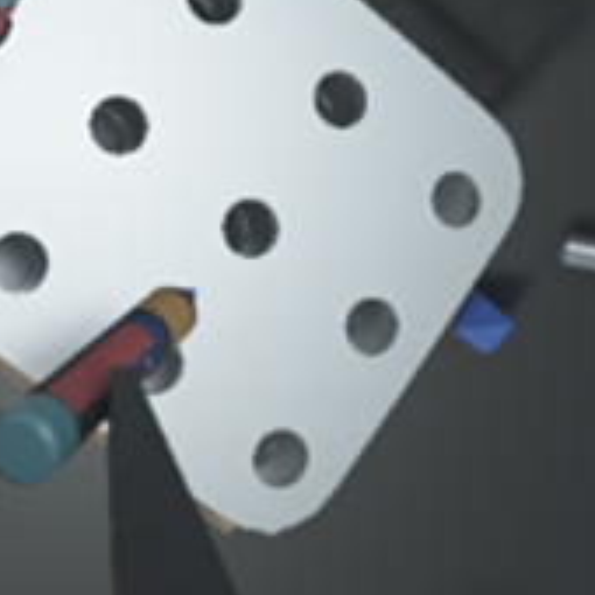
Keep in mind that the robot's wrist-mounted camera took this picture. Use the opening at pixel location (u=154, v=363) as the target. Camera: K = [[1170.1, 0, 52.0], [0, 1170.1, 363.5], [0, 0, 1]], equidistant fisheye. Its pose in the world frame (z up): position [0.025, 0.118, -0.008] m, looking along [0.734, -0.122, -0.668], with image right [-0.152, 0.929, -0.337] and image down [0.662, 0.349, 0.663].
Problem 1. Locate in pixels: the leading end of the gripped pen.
(195, 289)
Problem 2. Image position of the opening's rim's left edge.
(123, 364)
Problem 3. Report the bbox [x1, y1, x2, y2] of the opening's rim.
[123, 332, 184, 395]
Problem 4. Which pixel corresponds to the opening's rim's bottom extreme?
(154, 395)
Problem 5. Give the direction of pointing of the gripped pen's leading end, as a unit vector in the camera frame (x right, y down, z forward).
[0.37, -0.29, 0.88]
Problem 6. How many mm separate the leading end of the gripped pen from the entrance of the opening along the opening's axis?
Can't tell exactly when looking along the axis: probably 16 to 43 mm. A look from the side would help.
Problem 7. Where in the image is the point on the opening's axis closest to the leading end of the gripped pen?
(197, 379)
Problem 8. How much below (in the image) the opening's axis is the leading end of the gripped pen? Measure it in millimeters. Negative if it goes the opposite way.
-16.9
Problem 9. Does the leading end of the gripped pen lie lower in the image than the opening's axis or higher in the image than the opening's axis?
Higher
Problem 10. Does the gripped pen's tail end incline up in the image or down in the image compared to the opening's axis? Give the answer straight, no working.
Down
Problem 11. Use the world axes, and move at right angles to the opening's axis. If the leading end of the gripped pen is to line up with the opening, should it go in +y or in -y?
+y
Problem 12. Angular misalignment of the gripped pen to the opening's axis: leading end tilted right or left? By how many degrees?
Right, 30°
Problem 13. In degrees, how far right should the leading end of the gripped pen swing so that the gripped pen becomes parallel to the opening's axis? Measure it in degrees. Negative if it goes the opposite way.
-30
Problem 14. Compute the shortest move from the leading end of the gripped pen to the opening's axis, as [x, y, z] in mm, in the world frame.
[12.2, 6.3, 9.9]
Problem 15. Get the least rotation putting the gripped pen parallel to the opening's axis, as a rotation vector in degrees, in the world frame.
[-21, -22, -12]
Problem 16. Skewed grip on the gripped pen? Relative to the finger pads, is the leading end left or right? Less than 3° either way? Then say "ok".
Right
